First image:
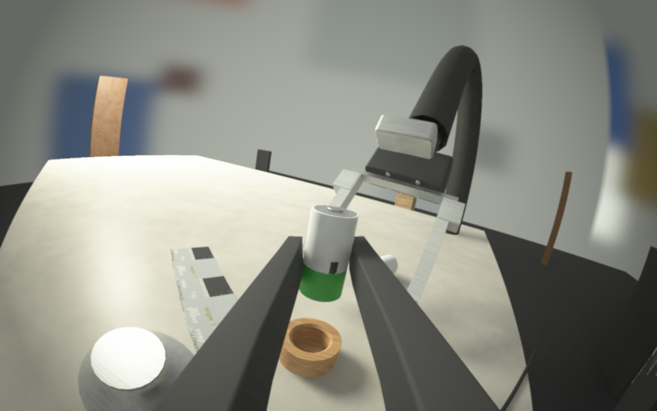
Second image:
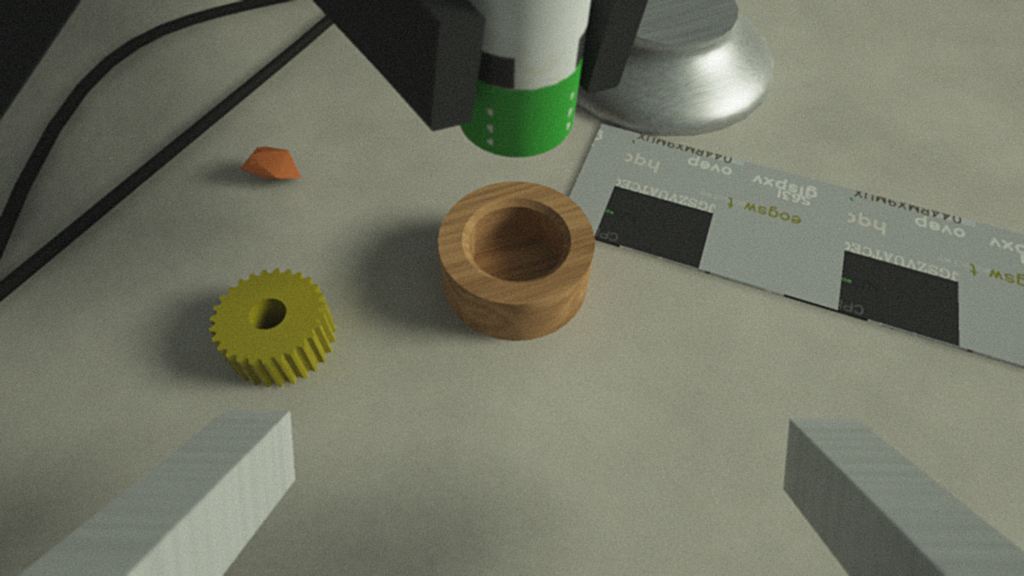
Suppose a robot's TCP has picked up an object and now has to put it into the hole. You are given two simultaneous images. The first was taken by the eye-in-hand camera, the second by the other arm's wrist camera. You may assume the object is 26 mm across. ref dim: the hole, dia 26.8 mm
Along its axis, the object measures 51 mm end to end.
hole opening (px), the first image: (311, 337)
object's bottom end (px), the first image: (320, 290)
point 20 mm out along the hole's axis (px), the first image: (315, 316)
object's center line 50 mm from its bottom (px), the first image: (335, 210)
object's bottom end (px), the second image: (515, 116)
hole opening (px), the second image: (516, 238)
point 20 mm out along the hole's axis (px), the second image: (517, 188)
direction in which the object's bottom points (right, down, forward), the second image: [-0.02, 0.53, 0.85]
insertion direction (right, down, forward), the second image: [-0.01, 0.56, 0.83]
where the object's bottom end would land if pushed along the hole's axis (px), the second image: (513, 234)
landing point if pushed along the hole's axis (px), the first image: (310, 339)
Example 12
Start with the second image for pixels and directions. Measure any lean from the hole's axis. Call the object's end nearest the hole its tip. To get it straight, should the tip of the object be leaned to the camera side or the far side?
Lean it 2° to the camera side.
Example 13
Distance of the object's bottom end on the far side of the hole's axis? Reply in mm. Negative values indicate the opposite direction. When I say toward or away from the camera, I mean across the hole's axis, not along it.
1.4
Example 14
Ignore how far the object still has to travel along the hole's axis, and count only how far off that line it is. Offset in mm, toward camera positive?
-1.4 mm
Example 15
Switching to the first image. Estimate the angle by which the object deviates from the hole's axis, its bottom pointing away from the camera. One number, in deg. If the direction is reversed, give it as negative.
-2
